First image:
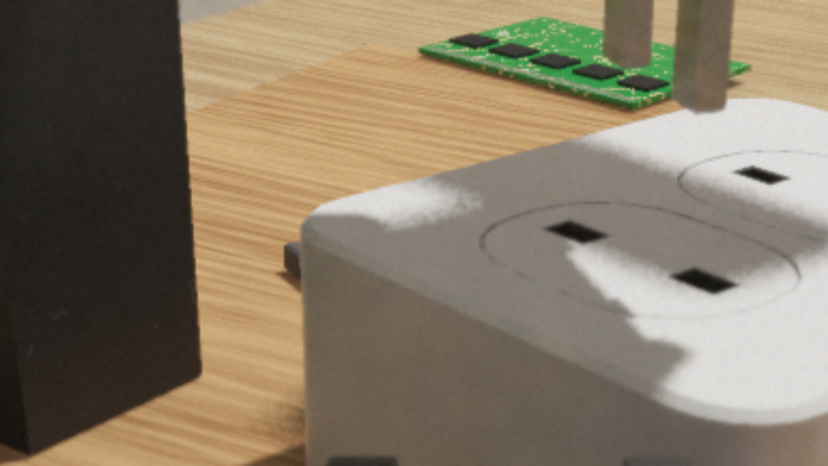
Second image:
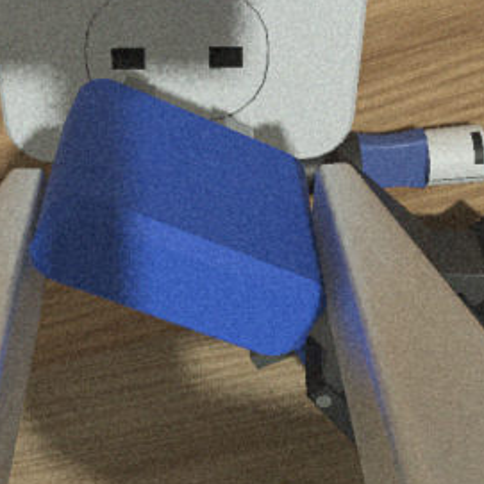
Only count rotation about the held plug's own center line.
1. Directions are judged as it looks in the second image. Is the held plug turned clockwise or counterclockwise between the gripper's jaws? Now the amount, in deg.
clockwise, 25°
